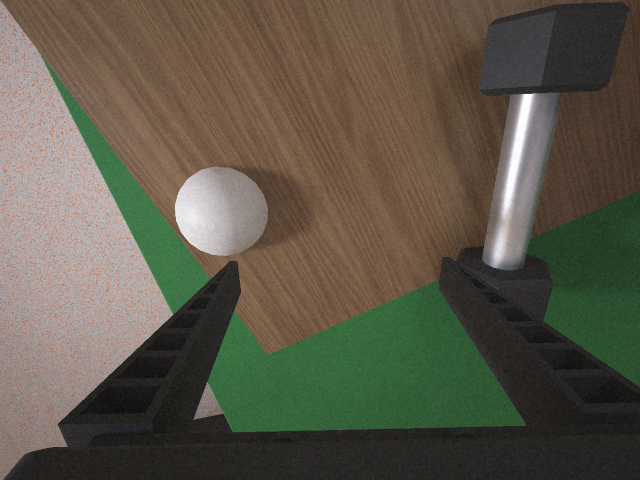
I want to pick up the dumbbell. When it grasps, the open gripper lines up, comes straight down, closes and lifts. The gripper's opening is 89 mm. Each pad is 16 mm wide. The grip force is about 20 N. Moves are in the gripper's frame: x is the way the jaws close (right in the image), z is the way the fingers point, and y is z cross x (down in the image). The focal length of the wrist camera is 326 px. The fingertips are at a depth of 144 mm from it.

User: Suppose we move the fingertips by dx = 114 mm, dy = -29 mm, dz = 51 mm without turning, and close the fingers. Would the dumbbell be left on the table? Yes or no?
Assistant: Yes

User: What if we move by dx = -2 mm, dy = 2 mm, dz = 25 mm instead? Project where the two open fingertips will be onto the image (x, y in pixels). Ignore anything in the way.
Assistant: [246, 256] and [418, 253]

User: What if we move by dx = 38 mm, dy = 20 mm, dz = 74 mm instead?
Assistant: [322, 248] and [453, 246]
